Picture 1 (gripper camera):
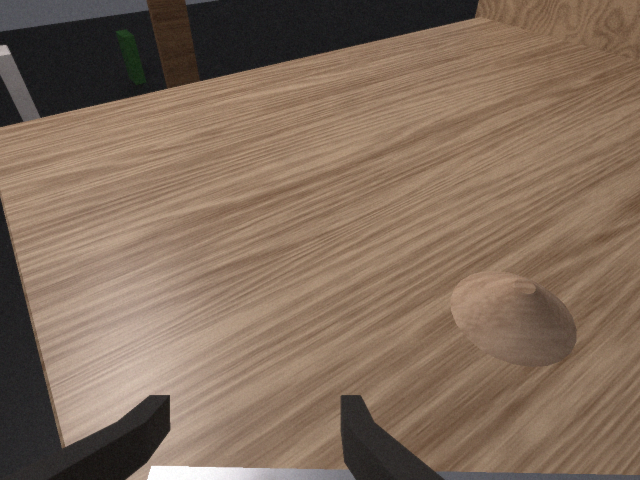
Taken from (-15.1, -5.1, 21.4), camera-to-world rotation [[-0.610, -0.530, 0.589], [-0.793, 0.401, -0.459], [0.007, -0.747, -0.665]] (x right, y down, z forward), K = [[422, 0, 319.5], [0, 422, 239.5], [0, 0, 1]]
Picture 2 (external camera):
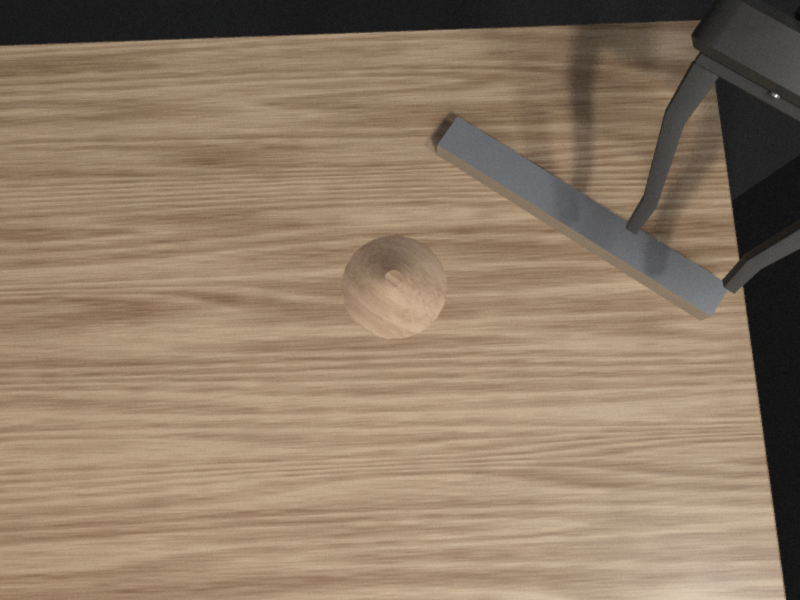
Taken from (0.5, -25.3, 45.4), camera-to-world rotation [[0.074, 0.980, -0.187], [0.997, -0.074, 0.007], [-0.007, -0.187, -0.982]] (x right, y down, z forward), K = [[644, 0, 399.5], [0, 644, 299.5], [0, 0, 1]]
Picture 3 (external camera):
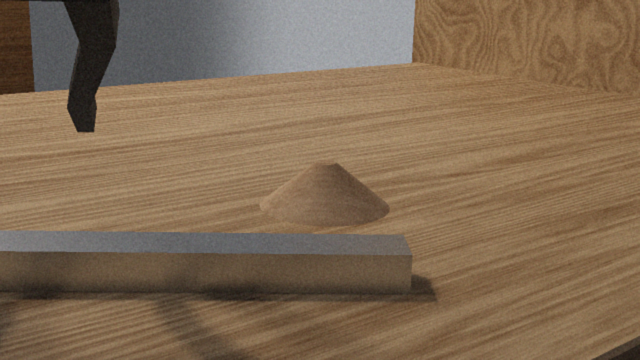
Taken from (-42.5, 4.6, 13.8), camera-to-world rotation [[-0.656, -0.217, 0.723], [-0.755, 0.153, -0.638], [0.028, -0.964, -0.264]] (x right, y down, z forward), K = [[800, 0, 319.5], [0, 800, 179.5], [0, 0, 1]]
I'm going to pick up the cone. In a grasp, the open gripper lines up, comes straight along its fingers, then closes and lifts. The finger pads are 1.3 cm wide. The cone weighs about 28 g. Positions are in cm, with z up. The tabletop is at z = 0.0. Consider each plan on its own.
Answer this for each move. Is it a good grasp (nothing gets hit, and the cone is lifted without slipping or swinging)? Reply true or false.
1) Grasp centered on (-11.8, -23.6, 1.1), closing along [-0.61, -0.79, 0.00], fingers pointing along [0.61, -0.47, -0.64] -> false
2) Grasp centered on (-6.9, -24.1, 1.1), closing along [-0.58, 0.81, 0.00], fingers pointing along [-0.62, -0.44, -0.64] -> false
